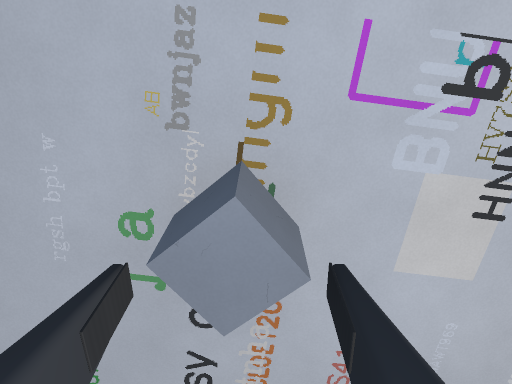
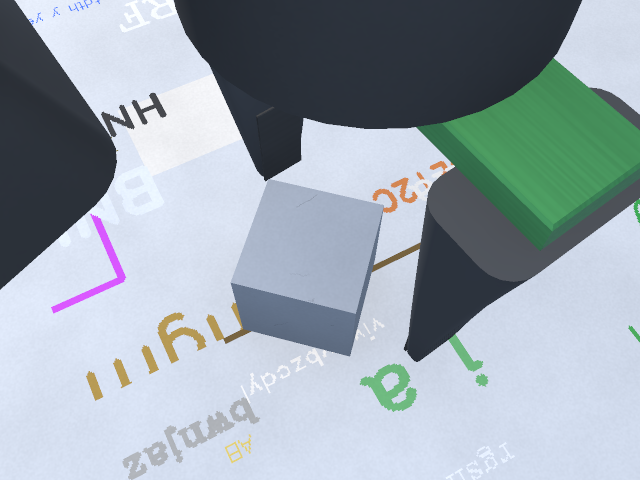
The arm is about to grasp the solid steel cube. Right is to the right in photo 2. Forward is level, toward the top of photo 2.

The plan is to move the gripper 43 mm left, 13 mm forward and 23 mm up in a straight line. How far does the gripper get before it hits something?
About 15 mm
